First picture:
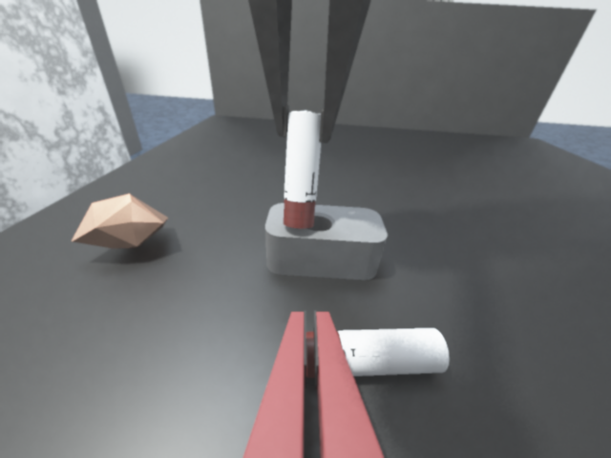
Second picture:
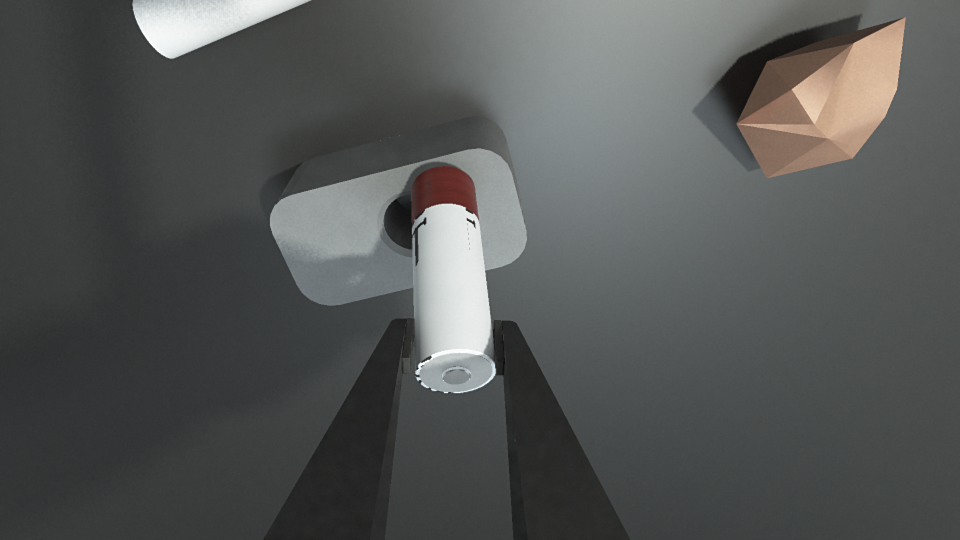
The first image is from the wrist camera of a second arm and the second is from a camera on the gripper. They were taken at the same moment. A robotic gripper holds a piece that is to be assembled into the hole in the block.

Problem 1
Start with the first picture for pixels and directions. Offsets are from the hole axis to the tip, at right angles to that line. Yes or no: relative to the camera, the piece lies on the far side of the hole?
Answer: No
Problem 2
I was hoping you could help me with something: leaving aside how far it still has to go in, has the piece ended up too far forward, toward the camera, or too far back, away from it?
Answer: forward
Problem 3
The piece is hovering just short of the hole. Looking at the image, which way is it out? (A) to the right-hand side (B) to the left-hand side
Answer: B
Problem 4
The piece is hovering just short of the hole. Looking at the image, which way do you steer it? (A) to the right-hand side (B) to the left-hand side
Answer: A
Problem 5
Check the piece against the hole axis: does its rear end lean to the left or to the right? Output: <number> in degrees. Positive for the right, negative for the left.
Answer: 0.8
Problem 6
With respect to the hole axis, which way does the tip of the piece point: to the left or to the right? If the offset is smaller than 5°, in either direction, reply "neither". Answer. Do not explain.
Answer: neither
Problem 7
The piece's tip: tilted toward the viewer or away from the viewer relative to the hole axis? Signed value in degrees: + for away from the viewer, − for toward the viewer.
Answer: -19.4
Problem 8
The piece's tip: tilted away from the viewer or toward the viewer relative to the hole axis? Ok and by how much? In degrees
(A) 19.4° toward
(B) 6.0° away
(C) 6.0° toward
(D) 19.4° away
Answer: A
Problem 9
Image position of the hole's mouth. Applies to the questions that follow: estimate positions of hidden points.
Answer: (317, 221)
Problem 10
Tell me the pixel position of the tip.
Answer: (298, 224)
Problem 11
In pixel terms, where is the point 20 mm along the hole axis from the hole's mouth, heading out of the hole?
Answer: (320, 196)
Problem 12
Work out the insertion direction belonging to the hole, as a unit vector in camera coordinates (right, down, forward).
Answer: [-0.05, 0.82, 0.57]
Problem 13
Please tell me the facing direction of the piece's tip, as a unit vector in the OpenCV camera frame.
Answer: [-0.08, 0.96, 0.26]
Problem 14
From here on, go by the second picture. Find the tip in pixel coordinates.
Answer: (443, 190)
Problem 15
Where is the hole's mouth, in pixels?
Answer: (414, 225)
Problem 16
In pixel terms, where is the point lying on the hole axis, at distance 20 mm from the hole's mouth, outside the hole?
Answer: (410, 253)
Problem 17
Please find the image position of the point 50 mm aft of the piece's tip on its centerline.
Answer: (451, 311)
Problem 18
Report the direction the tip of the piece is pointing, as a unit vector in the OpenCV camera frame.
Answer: [-0.09, -0.76, 0.65]
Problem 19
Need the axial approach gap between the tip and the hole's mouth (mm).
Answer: 3.4 mm
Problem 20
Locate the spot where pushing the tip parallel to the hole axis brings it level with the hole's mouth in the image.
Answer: (443, 186)
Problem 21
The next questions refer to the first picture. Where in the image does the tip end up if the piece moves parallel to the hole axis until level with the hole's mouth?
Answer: (298, 228)
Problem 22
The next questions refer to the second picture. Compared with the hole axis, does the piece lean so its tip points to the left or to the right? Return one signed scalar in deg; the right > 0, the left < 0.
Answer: -6.6
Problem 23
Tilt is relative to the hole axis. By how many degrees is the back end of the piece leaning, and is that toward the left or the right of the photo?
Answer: 6.6°, toward the right.
